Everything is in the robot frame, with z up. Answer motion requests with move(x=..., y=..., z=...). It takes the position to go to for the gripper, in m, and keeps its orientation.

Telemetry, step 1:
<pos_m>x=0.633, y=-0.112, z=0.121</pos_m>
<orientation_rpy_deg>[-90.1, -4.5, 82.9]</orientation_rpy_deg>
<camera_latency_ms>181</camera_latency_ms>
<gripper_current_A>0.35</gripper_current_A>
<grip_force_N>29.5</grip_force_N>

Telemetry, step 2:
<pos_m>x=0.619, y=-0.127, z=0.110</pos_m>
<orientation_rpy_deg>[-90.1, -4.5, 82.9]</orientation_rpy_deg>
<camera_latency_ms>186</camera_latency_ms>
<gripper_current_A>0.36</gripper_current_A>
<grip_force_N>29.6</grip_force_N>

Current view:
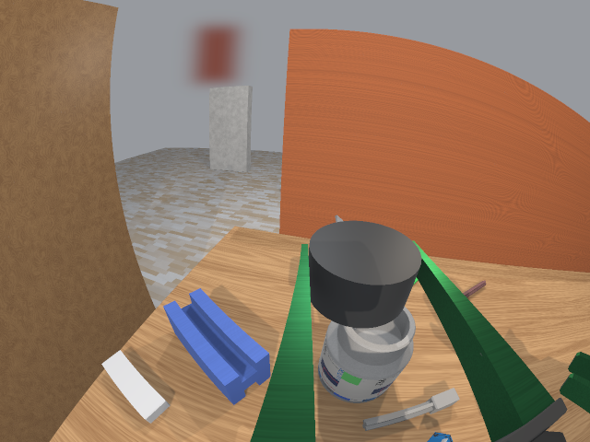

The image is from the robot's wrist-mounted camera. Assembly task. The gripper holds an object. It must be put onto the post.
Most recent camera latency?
186 ms
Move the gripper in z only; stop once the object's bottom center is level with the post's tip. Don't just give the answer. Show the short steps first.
Now at x=0.619, y=-0.127, z=0.110
Move by x=0.000, y=0.000, z=-0.026
x: 0.619 + 0.000 = 0.619
y: -0.127 + 0.000 = -0.127
z: 0.110 - 0.026 = 0.084
So: move(x=0.619, y=-0.127, z=0.084)
